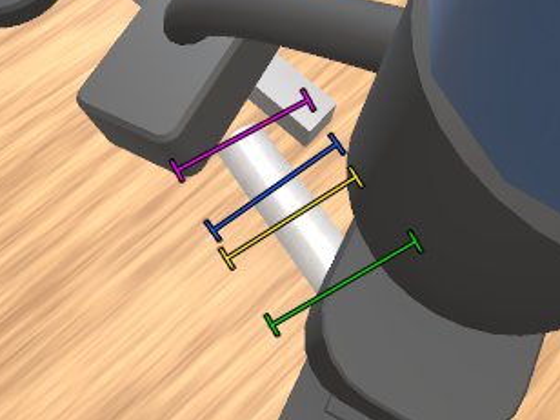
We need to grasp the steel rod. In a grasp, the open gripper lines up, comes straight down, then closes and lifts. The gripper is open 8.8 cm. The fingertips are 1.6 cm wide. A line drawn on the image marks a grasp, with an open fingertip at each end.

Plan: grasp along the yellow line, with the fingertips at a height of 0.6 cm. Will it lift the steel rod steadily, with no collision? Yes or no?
Yes
